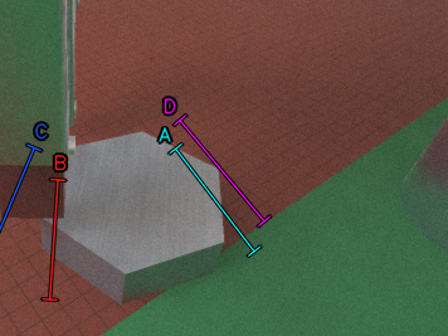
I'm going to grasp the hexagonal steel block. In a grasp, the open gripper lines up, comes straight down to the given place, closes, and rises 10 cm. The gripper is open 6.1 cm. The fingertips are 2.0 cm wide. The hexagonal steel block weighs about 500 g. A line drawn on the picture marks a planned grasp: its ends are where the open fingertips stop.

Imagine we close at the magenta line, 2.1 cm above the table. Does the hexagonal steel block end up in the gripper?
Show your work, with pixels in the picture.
Open fingertips: (179, 120) and (264, 221)
Way in: clear.
Between the pads: nothing. They close 0.3 cm short of it.
Answer: No.
